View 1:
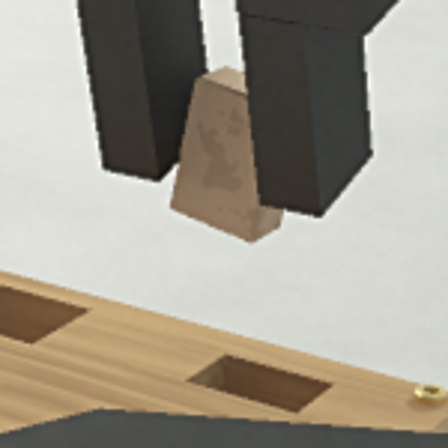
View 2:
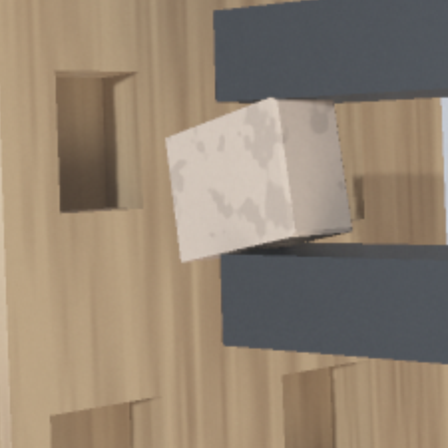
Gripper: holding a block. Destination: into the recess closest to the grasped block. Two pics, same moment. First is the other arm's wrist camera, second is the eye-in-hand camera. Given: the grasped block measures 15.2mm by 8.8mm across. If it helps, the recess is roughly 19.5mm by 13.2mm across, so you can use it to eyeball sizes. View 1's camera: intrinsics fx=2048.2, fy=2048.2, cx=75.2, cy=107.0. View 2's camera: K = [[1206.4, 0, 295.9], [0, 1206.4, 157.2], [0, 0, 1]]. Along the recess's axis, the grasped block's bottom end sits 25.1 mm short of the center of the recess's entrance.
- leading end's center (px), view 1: (224, 220)
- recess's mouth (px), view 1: (259, 382)
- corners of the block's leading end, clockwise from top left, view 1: (172, 210), (197, 197), (275, 230), (251, 244)
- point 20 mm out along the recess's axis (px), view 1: (267, 263)
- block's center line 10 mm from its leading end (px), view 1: (236, 161)
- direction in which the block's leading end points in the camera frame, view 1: [-0.17, 0.92, 0.36]
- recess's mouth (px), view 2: (100, 141)
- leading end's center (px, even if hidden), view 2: (201, 198)
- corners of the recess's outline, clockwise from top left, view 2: (55, 70), (138, 72), (143, 208), (60, 213)
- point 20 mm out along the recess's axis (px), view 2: (179, 134)
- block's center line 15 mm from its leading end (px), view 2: (273, 177)
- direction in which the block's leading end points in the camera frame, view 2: [-0.61, 0.19, 0.77]
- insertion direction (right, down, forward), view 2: [-0.63, 0.03, 0.78]
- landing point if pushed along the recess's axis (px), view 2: (99, 199)
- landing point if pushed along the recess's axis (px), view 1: (215, 369)

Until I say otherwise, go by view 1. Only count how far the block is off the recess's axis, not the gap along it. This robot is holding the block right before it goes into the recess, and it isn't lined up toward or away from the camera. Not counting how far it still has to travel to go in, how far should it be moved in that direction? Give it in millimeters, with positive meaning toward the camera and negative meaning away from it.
+4.0 mm

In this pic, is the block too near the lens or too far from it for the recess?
Too far

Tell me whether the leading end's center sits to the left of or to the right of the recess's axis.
left

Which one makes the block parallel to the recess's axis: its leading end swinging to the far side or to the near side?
near side

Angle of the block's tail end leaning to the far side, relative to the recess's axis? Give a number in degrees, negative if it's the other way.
-4
